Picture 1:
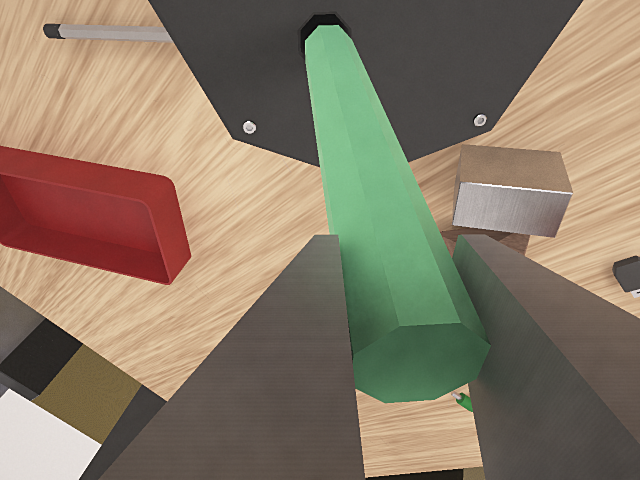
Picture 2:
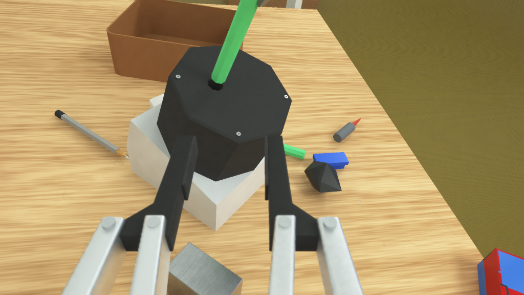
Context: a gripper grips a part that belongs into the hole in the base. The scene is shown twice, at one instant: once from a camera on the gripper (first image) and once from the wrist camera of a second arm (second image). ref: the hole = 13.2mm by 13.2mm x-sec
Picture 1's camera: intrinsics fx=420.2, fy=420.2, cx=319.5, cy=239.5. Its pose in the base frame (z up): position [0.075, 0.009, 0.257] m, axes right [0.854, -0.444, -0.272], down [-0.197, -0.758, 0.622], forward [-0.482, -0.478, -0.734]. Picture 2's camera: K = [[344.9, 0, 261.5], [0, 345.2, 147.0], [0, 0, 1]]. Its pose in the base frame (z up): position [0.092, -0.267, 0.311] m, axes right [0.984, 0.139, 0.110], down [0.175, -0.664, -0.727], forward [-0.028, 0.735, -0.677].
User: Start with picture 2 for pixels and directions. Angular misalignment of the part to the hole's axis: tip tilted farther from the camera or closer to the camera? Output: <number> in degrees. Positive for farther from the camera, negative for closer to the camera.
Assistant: 0
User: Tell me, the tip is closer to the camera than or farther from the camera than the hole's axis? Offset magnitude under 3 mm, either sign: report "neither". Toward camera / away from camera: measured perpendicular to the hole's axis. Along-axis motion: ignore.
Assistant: neither
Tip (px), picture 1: (328, 50)
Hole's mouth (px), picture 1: (324, 41)
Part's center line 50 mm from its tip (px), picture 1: (353, 139)
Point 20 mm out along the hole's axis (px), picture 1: (331, 65)
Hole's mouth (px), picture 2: (215, 84)
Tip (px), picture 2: (218, 78)
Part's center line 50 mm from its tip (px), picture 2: (236, 34)
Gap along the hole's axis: 8.2 mm
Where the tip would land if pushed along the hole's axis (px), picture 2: (215, 84)
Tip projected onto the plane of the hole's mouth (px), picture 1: (325, 41)
